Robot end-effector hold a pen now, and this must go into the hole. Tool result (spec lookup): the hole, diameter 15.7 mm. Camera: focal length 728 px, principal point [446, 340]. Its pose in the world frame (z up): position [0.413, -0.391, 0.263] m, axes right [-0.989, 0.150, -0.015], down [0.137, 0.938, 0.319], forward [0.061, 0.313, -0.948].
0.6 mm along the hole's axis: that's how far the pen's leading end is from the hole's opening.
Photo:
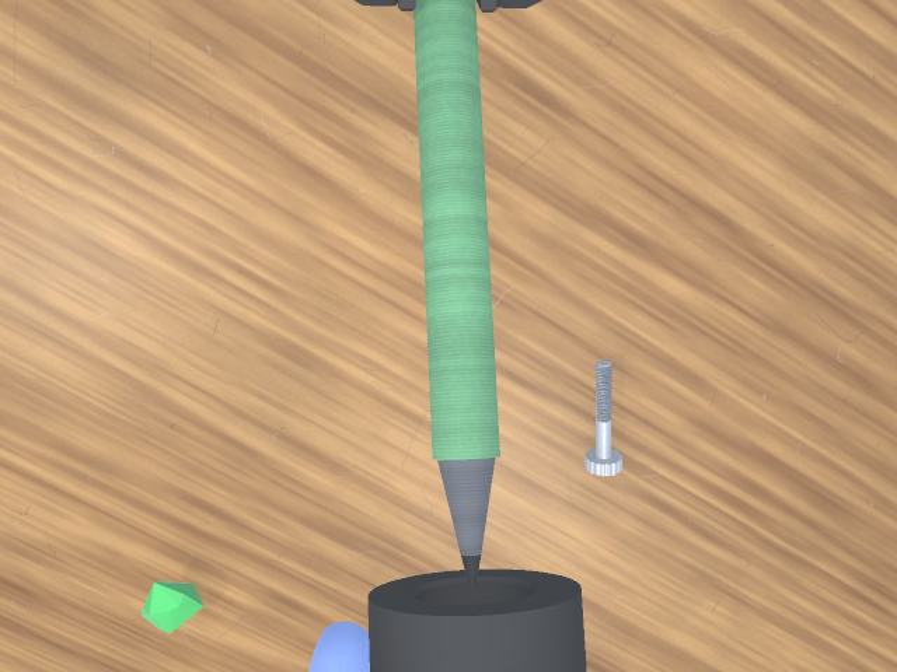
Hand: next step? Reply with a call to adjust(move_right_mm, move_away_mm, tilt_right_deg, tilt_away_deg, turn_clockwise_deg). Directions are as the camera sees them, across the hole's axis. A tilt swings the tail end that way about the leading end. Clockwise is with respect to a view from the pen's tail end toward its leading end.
adjust(0.2, 1.2, 0, 0, 0)

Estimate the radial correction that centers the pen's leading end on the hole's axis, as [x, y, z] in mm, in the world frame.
[-0.1, 0.5, -1.1]

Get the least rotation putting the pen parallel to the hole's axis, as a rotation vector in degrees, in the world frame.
[0, 0, 0]

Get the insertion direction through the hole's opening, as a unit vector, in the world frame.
[0.08, 0.90, 0.43]

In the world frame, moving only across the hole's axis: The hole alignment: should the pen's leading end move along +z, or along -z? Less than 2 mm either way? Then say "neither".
neither
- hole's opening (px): [474, 589]
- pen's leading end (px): [472, 587]
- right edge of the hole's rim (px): [533, 586]
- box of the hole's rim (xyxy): [414, 577, 533, 603]
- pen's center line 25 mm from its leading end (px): [463, 395]
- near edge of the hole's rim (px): [474, 603]
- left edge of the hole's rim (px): [414, 591]
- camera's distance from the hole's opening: 10.1 cm
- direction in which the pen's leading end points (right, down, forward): [0.05, 0.99, -0.12]
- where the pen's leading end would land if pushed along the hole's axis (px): [472, 591]
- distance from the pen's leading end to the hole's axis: 1.2 mm
